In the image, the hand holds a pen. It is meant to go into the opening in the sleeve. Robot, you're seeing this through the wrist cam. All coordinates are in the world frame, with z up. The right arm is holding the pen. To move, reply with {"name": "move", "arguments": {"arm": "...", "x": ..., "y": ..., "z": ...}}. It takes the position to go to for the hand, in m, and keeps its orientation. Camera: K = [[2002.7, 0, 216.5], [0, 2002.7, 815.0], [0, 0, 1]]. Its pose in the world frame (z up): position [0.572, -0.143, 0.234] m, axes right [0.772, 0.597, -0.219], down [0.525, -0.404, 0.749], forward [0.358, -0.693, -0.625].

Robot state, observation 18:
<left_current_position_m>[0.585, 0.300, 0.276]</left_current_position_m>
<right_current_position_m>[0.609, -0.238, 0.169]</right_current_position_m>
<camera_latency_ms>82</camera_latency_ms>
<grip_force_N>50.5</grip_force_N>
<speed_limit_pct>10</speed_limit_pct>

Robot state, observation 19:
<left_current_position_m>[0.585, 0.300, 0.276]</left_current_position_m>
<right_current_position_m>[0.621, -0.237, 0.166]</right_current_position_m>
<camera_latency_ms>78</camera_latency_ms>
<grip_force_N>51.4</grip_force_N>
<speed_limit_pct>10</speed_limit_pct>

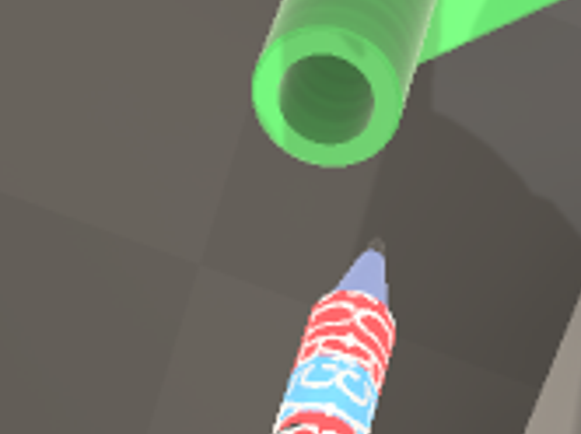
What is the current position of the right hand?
[0.621, -0.237, 0.166]
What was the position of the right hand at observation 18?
[0.609, -0.238, 0.169]
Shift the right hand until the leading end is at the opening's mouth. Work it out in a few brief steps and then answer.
Now at [0.621, -0.237, 0.166]
Move by [-0.009, -0.001, -0.014]
x: 0.621 - 0.009 = 0.612
y: -0.237 - 0.001 = -0.238
z: 0.166 - 0.014 = 0.152
Answer: {"name": "move", "arguments": {"arm": "right", "x": 0.612, "y": -0.238, "z": 0.152}}
